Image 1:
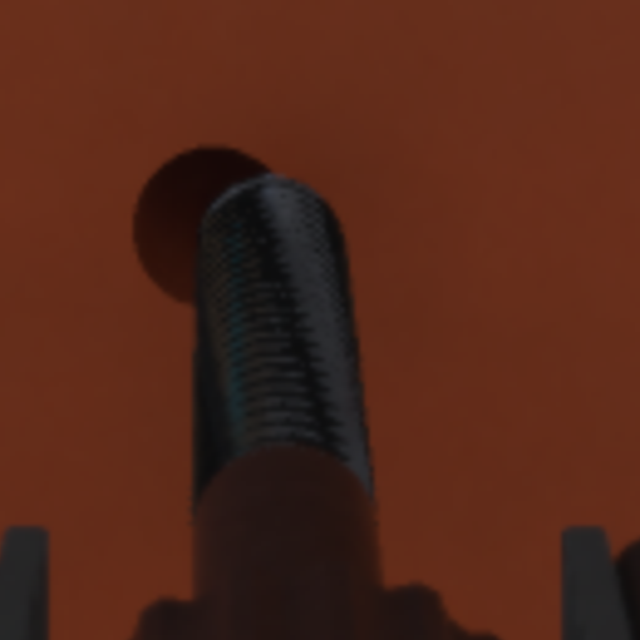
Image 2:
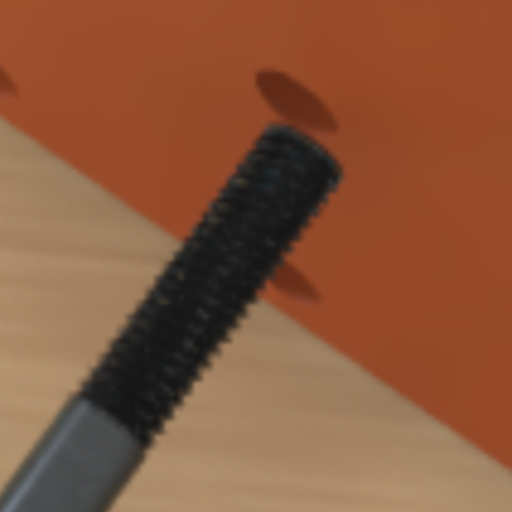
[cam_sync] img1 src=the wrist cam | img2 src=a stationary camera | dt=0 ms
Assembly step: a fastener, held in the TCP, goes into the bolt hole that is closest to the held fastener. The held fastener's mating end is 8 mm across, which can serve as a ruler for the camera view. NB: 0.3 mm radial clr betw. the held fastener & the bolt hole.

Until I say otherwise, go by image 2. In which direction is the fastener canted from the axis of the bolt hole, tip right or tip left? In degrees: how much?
Left, 3°
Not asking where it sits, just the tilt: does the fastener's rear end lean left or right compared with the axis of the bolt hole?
Right
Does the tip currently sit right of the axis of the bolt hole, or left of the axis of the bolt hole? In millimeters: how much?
Right, 3.0 mm
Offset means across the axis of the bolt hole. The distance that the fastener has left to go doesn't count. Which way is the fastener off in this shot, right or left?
It's off to the right.
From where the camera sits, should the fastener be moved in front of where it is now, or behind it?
behind
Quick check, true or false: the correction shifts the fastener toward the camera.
False
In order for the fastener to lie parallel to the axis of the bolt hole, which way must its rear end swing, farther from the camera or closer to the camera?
Closer
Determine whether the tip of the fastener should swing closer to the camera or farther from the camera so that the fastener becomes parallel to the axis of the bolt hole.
Farther
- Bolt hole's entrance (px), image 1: [213, 227]
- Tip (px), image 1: [270, 247]
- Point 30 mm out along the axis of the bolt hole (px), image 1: [189, 473]
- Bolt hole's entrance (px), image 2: [296, 105]
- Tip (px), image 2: [306, 150]
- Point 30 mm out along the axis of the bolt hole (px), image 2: [70, 381]
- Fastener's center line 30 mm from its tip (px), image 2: [91, 449]
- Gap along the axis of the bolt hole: 2.9 mm
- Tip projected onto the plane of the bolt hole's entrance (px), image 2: [326, 125]
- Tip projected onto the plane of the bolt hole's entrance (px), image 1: [271, 228]
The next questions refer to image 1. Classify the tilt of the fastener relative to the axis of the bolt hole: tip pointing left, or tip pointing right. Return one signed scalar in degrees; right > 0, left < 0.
-2
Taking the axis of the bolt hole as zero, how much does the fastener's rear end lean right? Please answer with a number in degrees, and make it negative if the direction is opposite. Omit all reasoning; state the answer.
2
